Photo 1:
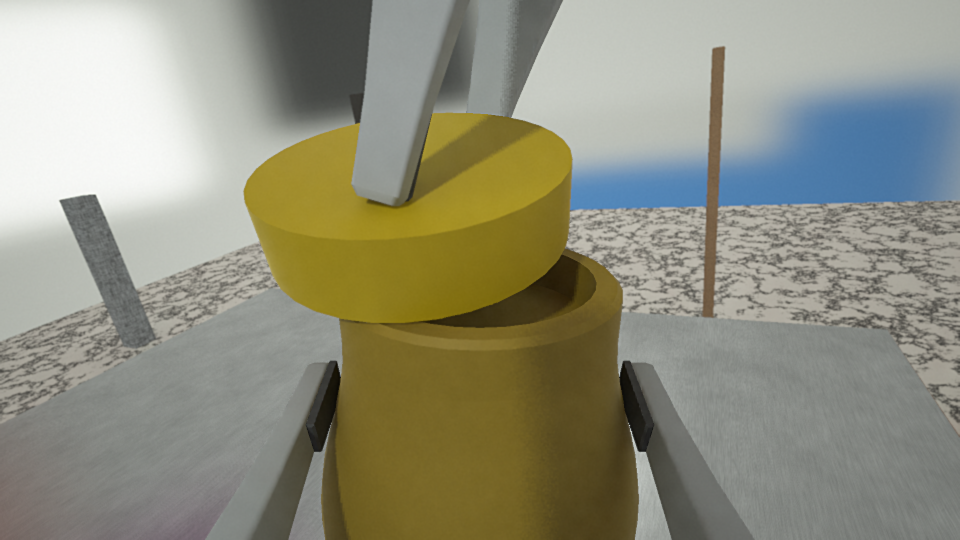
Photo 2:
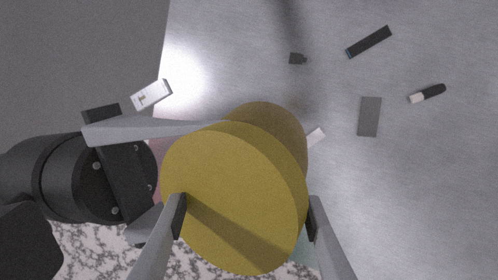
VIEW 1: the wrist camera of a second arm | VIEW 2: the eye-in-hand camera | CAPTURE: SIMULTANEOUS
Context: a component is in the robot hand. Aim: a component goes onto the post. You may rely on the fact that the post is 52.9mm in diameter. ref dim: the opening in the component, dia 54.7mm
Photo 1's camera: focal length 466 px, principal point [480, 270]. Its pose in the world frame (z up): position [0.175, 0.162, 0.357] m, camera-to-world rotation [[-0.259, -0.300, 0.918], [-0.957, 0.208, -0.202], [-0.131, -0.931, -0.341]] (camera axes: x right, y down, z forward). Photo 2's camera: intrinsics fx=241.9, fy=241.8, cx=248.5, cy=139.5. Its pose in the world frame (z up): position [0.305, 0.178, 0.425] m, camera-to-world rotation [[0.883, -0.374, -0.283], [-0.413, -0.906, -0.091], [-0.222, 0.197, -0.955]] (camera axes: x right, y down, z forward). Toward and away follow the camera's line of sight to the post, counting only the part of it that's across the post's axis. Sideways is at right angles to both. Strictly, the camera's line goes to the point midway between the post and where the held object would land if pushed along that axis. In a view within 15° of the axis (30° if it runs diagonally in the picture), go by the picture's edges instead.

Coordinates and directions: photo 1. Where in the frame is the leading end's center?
[422, 229]
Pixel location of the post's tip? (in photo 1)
[479, 275]
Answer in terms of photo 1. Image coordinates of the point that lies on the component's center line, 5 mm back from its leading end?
[418, 206]
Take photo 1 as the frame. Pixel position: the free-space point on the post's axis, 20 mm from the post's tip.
[479, 169]
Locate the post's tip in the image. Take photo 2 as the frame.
[234, 204]
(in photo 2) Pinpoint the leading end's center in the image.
[239, 188]
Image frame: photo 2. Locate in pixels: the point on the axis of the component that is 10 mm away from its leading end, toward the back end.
[226, 201]
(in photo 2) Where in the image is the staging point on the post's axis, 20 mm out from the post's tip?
[220, 233]
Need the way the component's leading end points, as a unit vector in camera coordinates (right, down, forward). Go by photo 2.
[0.44, -0.28, 0.85]
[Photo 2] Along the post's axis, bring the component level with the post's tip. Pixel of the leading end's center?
[243, 180]
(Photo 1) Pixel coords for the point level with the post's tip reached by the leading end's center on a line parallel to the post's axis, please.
[423, 263]
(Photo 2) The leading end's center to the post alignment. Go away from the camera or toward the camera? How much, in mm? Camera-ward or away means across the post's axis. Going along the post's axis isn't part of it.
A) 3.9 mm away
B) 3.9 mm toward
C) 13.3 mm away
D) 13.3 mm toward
C
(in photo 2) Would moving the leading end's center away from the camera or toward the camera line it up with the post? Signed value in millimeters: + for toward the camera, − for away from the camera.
-13.3
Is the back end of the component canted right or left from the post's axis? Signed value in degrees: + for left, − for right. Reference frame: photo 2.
+14
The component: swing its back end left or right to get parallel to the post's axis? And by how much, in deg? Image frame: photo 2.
14° right
